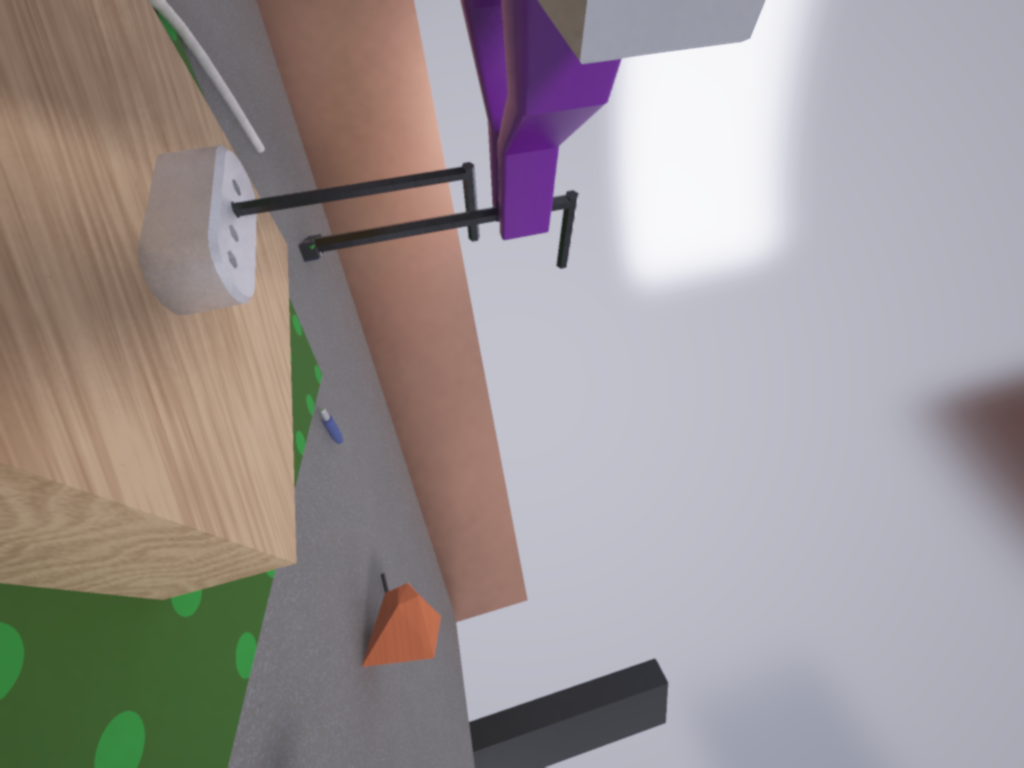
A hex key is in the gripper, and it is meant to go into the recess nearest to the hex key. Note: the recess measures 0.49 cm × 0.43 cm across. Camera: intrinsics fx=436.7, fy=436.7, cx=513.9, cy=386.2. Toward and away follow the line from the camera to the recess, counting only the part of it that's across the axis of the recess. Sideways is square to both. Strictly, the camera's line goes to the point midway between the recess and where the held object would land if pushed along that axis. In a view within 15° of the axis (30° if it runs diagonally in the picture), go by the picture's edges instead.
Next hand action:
It's lined up and straight, so push it straight in.
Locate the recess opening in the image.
[232, 259]
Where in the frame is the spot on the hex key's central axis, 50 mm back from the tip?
[501, 212]
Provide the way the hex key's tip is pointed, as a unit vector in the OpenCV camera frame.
[-0.96, 0.23, -0.14]
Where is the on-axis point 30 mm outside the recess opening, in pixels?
[352, 238]
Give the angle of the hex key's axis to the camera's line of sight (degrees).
79°
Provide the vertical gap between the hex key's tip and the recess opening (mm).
20.7 mm
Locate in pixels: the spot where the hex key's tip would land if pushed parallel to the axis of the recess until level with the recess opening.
[232, 260]
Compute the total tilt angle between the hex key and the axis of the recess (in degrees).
0°
